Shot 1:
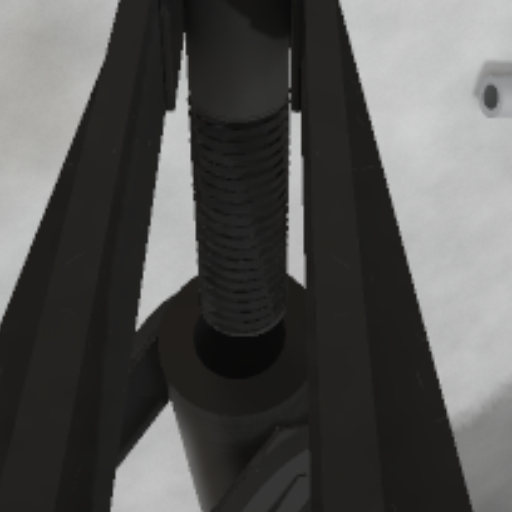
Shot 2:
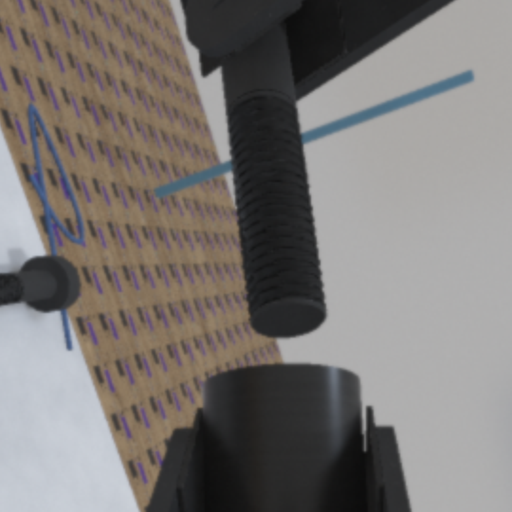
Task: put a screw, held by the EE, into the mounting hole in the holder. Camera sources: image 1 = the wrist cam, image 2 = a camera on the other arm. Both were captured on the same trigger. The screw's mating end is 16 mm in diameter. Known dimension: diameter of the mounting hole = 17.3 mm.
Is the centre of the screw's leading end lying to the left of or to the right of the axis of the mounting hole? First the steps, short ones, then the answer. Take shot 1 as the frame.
Tip at x=243, y=301, mounting hole at x=239, y=334
Gap along the axis ≈ 13.0 mm
Pushed straight in, it lands at x=249, y=339
Its miss has a component of 8.7 px to the right
Scale that way ≈ 5.39 px/mm
Offset = 8.7 / 5.39 = 1.6 mm
=> Right
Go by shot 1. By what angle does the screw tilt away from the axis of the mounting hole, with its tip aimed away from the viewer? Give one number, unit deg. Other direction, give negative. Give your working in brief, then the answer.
If it were straight, the screw would be seen about 31° from end-on
It's seen about 39° from end-on
Its tail end leans 39 - 31 = 8° away from the viewer, so its tip points toward the viewer
=> -8
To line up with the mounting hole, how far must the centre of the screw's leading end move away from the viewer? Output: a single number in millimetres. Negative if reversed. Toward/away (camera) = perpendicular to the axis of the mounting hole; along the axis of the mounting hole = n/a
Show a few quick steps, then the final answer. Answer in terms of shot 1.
Shot 1: tip at x=243, y=301, mounting hole at x=239, y=334
Shot 2: tip at x=288, y=321, mounting hole at x=281, y=385
Let g be the gap along the axis, d the offset away from shot 1's camera, and s the offset to the right in shot 1
s ≈ 1.6 mm
In shot 1 it looks 5.2 mm out along the axis: 0.49 g + 0.87 d - 0.01 s = 5.2
In shot 2 it looks 12.4 mm out along the axis: 0.97 g - 0.12 d - 0.22 s = 12.4
Solving: g = 13.0 mm, d = -1.3 mm
=> 1.3
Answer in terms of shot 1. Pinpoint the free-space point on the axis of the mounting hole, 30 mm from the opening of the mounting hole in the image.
x=224, y=241
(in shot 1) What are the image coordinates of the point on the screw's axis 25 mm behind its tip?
x=241, y=200
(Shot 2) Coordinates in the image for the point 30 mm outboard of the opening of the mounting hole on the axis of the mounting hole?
x=275, y=239
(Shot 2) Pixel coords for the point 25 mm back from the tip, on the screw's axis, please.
x=274, y=213
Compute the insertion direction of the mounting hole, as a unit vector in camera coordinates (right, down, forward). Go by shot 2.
[0.04, 0.99, -0.16]
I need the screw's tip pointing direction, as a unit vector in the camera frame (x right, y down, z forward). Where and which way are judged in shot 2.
[0.12, 0.95, -0.30]
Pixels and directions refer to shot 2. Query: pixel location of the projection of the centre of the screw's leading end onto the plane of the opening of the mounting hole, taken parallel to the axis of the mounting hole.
x=291, y=385
